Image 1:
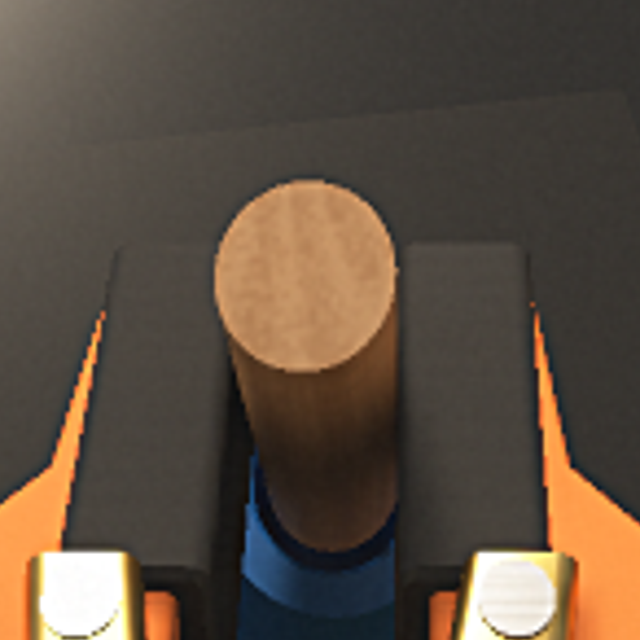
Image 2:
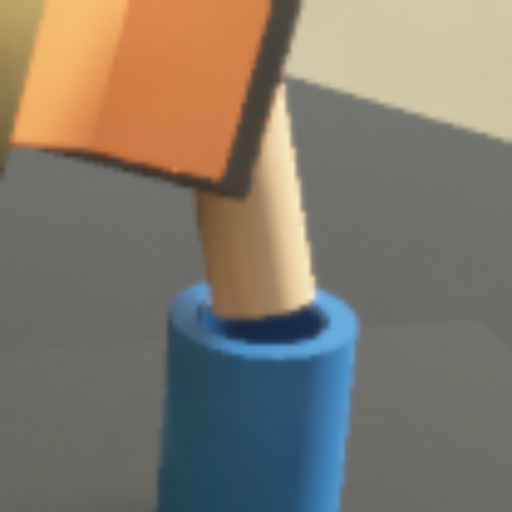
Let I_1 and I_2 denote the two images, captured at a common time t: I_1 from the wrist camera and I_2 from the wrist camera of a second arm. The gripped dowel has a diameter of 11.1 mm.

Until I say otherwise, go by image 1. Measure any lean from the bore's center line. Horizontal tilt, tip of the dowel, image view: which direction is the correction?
Left

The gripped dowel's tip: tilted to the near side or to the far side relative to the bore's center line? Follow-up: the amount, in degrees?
far side, 15°
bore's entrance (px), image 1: (331, 482)
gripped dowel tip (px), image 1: (333, 475)
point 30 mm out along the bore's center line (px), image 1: (391, 299)
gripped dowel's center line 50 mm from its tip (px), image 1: (307, 288)
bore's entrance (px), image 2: (262, 316)
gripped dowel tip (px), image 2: (263, 302)
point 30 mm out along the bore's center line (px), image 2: (284, 50)
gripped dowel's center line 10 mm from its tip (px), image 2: (248, 212)
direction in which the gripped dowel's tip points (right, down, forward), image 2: [0.16, 0.95, 0.28]
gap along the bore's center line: 2 mm
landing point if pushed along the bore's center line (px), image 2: (261, 316)
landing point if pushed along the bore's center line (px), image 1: (330, 484)
